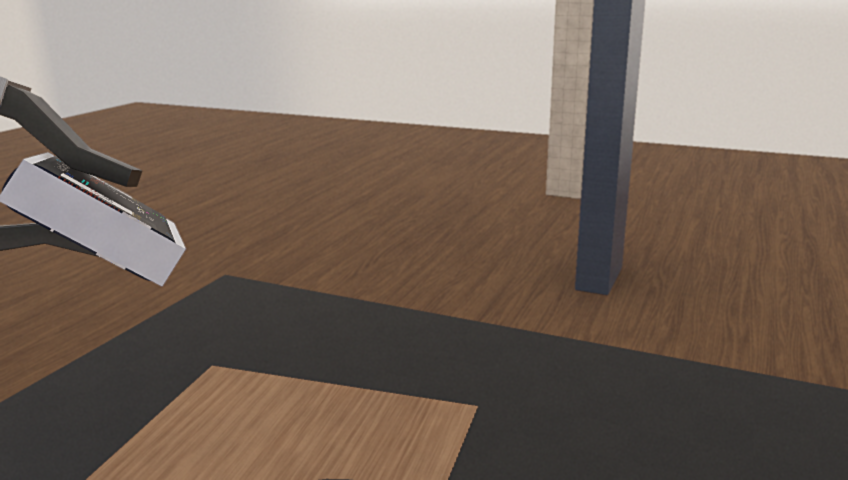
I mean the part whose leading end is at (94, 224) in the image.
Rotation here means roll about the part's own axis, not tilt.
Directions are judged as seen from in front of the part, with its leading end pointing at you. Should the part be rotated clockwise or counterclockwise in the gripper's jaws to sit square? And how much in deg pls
counterclockwise, 13 degrees

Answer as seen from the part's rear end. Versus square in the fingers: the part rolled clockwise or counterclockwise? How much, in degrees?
counterclockwise, 13 degrees
